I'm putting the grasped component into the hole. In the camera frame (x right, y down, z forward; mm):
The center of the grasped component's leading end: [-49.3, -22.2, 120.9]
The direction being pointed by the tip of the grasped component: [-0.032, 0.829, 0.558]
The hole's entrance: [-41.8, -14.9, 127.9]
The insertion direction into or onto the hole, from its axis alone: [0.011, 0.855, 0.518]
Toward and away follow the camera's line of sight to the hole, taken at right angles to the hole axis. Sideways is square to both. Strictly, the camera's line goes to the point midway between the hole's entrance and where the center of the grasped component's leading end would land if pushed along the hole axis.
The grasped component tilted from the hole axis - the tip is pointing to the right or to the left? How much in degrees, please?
Left, 1°
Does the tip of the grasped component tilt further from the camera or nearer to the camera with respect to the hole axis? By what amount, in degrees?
Further, 3°
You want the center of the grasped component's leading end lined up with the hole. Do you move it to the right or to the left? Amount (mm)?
Right, 7.7 mm
